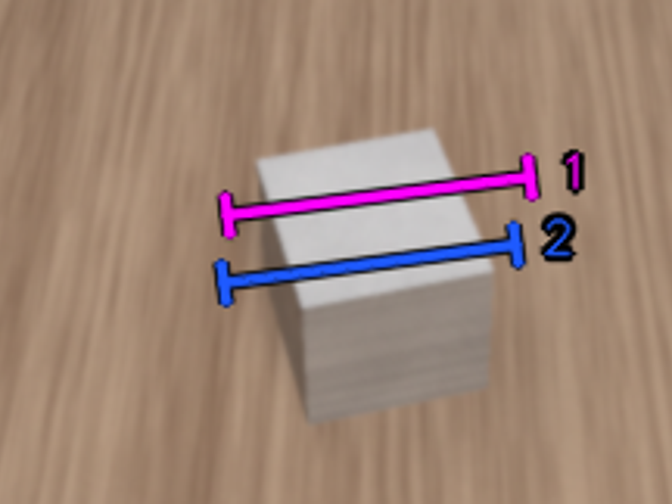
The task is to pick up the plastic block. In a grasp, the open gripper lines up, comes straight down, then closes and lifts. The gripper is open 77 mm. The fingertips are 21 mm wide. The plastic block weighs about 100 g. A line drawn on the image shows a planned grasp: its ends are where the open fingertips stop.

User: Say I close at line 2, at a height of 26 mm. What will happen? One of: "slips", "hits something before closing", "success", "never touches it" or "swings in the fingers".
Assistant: success
